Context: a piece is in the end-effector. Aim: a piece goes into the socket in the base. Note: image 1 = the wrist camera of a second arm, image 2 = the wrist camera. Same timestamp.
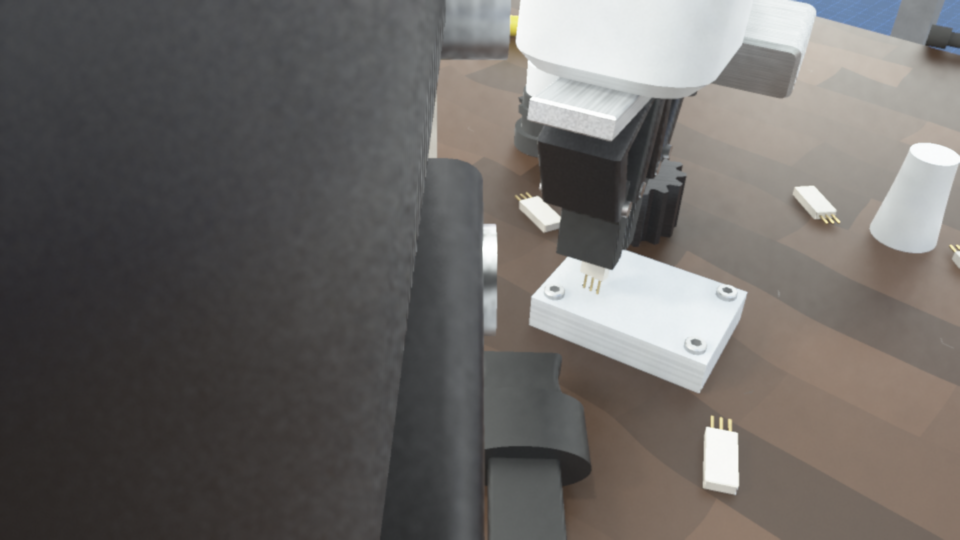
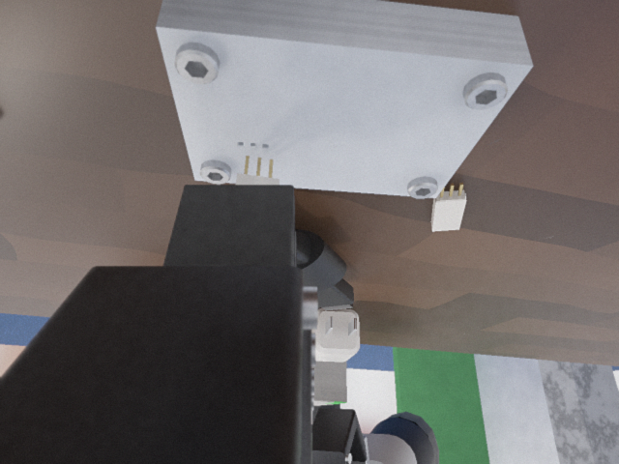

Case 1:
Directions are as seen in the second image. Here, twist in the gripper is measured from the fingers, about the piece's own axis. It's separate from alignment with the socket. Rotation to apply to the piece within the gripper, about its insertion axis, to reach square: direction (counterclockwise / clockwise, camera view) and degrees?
counterclockwise, 12°
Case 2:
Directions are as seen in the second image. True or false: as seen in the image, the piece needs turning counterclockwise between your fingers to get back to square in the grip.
True
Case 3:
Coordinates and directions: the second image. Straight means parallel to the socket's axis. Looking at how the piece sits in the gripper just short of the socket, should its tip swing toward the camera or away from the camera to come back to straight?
Its tip should swing 7° toward the camera.
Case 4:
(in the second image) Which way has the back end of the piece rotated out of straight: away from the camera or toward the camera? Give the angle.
Toward the camera, 7°
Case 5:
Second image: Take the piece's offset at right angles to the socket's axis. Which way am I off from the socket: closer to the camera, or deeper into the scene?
Deeper into the scene.
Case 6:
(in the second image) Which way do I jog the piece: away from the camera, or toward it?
toward
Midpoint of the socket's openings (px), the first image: (590, 287)
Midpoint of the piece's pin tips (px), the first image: (590, 290)
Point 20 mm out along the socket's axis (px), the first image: (597, 237)
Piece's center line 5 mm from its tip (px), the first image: (593, 278)
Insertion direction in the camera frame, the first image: [-0.03, 0.81, 0.59]
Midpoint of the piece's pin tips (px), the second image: (259, 158)
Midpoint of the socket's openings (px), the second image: (253, 145)
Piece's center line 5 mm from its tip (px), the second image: (258, 176)
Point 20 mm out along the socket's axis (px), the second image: (244, 231)
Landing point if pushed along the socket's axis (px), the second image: (259, 154)
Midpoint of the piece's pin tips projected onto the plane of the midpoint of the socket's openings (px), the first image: (590, 293)
